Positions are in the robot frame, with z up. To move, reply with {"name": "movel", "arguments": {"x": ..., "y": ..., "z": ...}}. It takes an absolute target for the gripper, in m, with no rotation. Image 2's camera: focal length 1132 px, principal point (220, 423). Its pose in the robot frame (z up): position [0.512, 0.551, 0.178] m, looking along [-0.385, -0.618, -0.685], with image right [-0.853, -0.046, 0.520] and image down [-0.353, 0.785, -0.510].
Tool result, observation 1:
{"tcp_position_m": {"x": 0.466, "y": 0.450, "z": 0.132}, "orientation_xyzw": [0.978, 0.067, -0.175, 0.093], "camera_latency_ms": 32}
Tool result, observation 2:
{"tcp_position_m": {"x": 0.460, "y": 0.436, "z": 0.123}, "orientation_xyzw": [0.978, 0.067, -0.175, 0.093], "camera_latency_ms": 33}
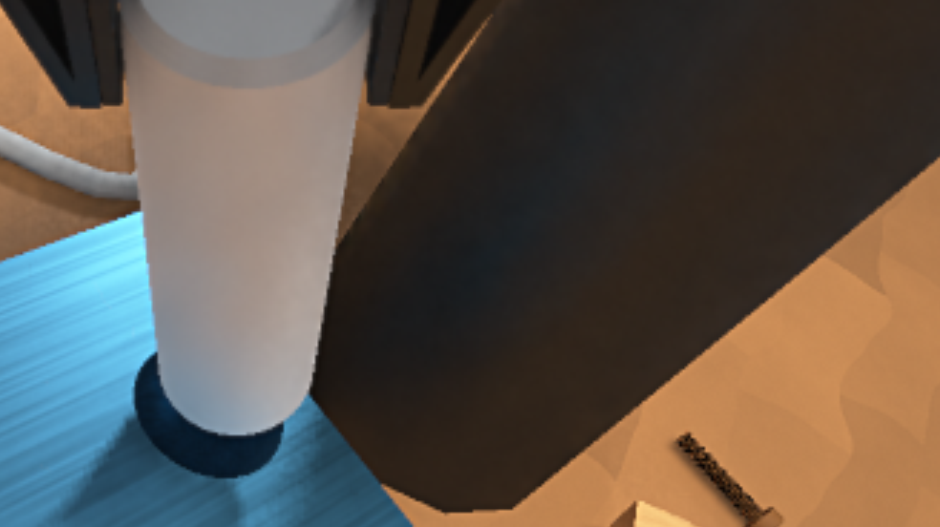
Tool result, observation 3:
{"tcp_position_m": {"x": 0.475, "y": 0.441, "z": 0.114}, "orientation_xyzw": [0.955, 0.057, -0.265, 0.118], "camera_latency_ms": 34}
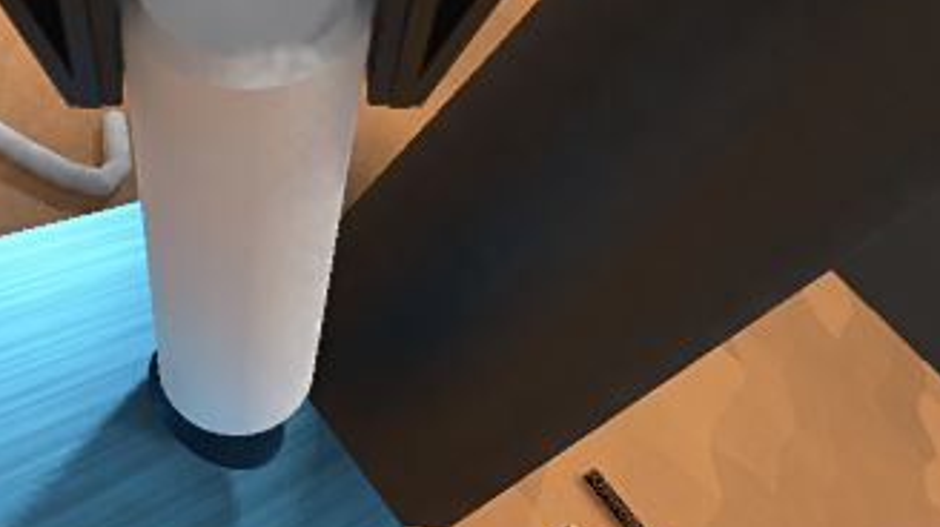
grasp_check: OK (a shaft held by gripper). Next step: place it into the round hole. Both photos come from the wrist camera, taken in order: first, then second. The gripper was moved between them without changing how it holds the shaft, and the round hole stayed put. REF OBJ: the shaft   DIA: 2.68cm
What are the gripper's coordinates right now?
{"x": 0.475, "y": 0.441, "z": 0.114}
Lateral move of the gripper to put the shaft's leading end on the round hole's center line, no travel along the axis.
{"name": "movel", "arguments": {"x": 0.473, "y": 0.441, "z": 0.114}}
